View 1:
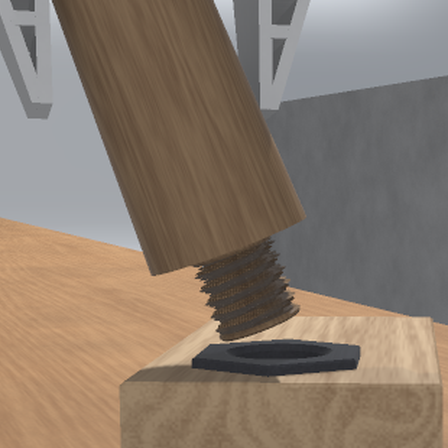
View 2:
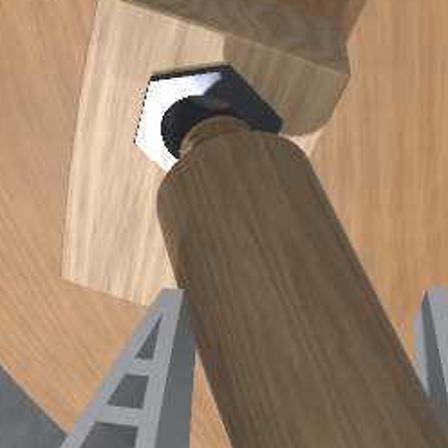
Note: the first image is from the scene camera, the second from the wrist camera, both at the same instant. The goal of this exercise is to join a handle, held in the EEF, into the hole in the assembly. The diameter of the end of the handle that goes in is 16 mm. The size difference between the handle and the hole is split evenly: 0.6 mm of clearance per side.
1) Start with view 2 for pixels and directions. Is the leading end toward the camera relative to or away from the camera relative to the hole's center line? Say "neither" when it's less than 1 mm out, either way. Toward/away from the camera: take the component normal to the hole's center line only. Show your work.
View 2: leading end at (217, 146), hole at (205, 134)
View 1: leading end at (261, 325), hole at (279, 351)
Let g be the gap along the axis, d the offset away from view 2's camera, and s the offset to the right in view 2
s ≈ 3.2 mm
In view 2 it looks 1.6 mm out along the axis: 0.59 g + 0.81 d - 0.02 s = 1.6
In view 1 it looks 4.6 mm out along the axis: 0.99 g + 0.15 d + 0.01 s = 4.6
Solving: g = 4.8 mm, d = -1.5 mm
Answer: toward
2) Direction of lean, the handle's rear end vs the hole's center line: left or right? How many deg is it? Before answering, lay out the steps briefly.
Leading end at (217, 146)
50 mm back along its center line: (303, 363)
If it were straight, that would be at (170, 367)
The difference has a component of 130.4 px right
At about 7.45 px/mm, that's 130.4 / 7.45 = 17.5 mm
Its rear end leans asin(17.5 / 50) = 20° that way, so its leading end points left
Answer: right, 20°
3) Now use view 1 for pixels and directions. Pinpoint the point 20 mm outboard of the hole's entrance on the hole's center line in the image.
(278, 240)
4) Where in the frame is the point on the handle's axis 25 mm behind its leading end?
(209, 194)
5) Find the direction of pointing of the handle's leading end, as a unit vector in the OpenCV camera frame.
[0.34, 0.92, 0.19]
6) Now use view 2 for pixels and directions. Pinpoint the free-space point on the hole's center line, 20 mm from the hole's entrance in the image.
(187, 197)
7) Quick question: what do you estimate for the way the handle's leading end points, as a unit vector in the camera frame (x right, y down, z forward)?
[-0.35, -0.56, 0.75]
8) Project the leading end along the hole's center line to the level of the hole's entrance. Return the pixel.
(221, 133)
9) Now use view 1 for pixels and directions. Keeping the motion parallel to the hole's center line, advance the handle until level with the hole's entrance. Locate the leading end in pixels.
(261, 352)
